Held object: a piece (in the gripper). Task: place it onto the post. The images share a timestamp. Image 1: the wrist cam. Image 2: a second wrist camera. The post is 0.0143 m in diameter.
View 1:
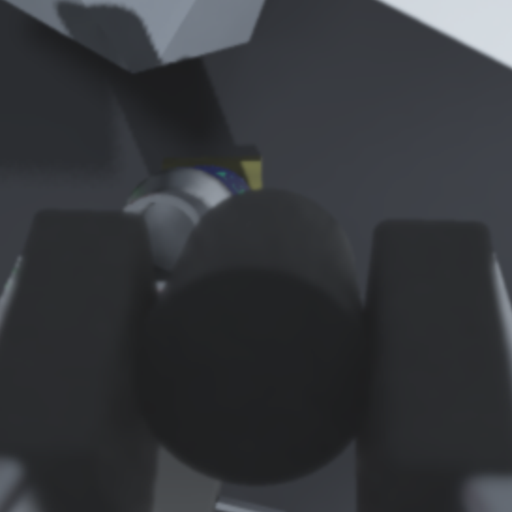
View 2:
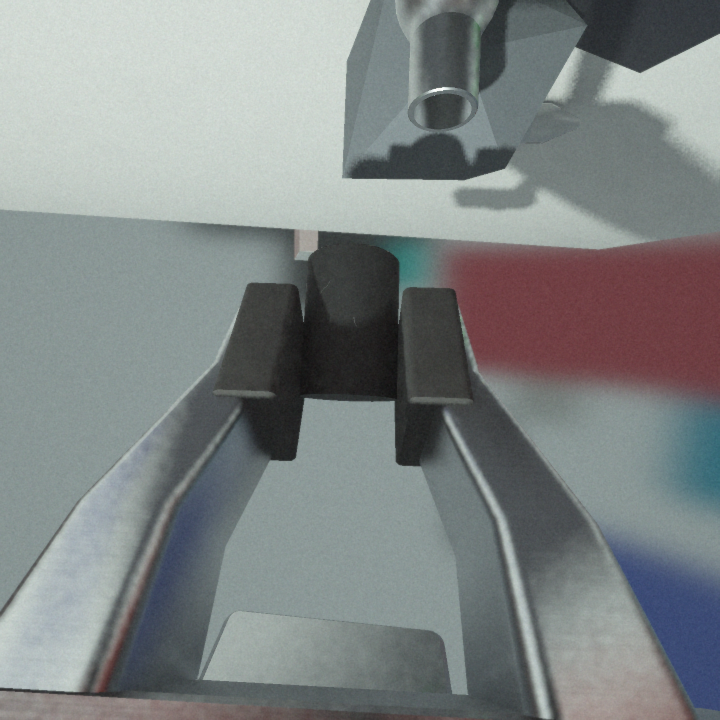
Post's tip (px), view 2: [442, 112]
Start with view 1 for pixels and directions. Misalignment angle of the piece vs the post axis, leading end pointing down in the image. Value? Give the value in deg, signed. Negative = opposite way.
-10
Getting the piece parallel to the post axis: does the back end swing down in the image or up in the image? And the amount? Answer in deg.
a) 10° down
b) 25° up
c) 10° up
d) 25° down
c
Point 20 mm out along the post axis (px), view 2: [438, 209]
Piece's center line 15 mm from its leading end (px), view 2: [350, 333]
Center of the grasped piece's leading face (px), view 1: [268, 274]
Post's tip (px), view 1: [159, 242]
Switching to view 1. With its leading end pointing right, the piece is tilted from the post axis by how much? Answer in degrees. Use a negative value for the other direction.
1
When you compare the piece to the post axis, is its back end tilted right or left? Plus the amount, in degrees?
1° left
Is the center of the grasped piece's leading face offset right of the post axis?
Yes
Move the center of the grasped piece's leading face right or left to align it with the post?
Left
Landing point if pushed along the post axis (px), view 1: [276, 247]
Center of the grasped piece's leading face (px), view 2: [353, 263]
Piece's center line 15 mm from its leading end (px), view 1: [261, 323]
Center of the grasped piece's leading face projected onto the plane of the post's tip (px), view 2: [359, 110]
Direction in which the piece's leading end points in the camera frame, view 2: [0.04, -0.99, 0.17]
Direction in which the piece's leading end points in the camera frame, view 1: [0.04, -0.42, 0.91]
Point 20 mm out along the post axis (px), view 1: [133, 257]
